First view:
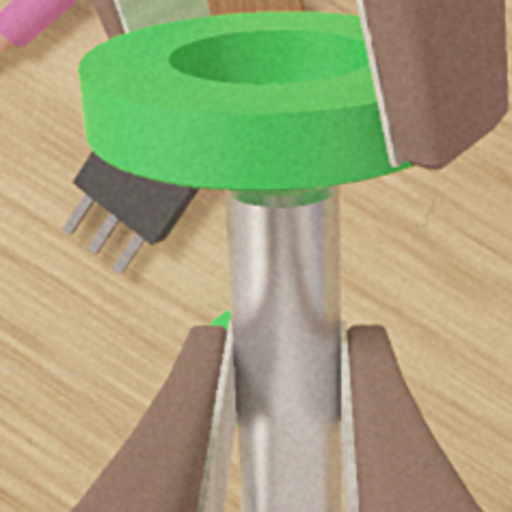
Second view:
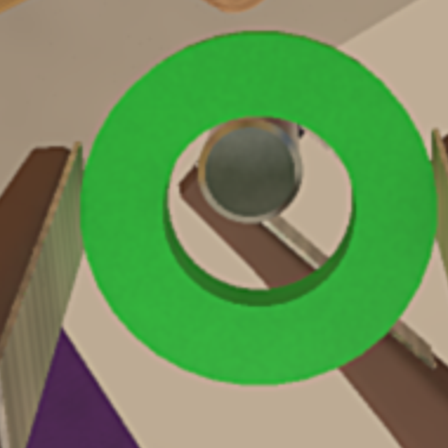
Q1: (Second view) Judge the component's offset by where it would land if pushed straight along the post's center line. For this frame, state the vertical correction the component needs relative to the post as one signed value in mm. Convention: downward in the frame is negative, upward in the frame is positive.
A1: +1.6 mm
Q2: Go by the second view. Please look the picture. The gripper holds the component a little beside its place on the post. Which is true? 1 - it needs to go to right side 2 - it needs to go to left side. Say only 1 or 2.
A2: 2
